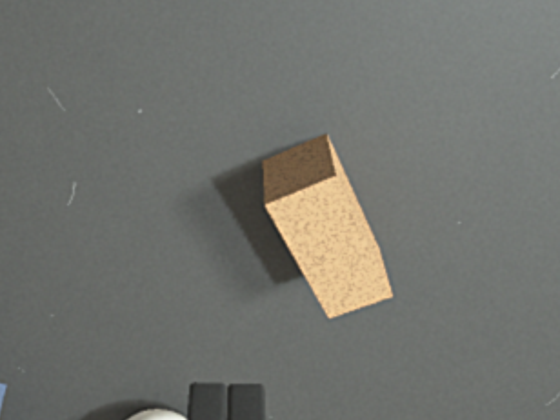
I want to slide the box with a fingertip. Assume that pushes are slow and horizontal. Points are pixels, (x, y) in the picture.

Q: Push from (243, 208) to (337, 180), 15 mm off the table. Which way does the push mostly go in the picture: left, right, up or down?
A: right

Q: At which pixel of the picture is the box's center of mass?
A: (327, 228)

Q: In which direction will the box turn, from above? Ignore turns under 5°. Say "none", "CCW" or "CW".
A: CW
